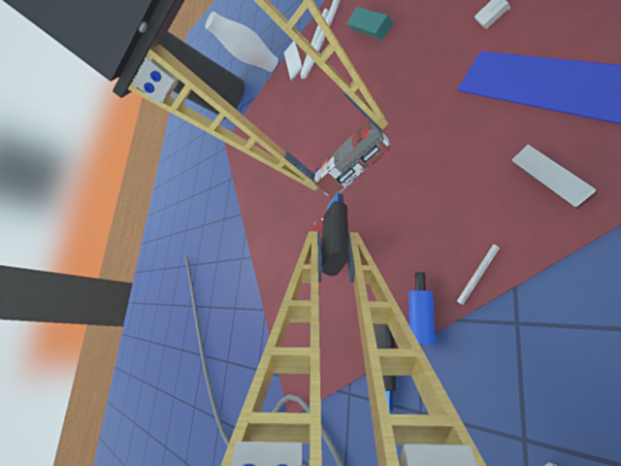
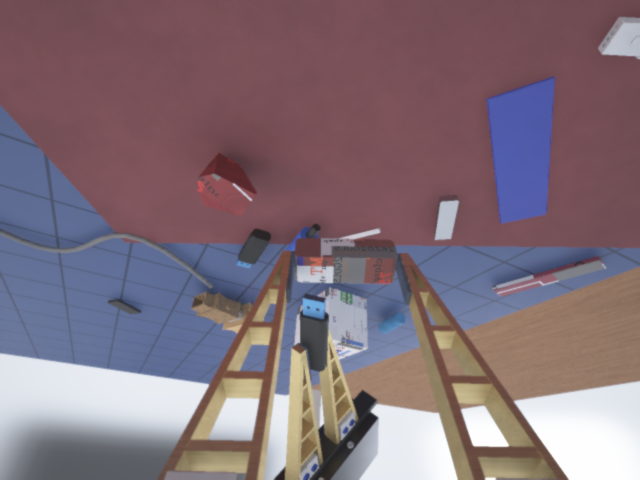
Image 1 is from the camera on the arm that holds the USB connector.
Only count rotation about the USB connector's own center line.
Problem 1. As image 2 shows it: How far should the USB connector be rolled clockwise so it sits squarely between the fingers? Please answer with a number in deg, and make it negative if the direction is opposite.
+25
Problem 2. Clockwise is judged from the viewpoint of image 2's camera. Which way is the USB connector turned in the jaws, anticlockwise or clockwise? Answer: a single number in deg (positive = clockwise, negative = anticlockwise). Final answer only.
-25
